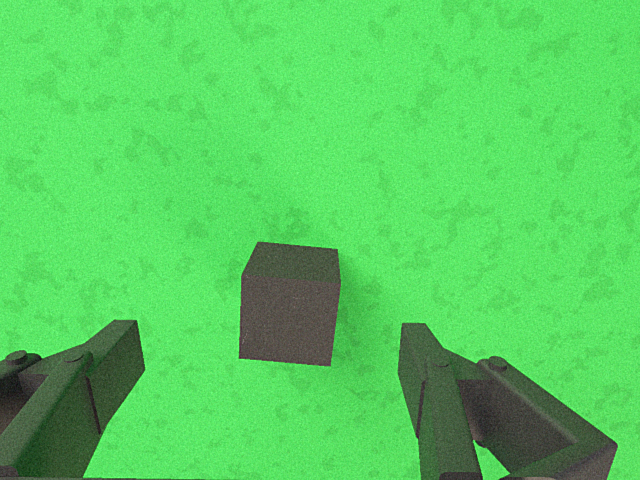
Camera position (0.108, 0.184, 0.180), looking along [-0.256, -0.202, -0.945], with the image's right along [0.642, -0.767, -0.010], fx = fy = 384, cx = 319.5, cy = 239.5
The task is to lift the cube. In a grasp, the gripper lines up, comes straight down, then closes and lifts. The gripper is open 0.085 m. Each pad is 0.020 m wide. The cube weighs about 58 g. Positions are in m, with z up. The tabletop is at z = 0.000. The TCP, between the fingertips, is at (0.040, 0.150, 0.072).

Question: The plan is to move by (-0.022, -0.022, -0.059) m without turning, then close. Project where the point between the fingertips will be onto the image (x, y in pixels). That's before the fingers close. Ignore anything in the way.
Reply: (293, 329)

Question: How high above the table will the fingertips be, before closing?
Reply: 0.013 m

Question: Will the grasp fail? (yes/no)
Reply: no
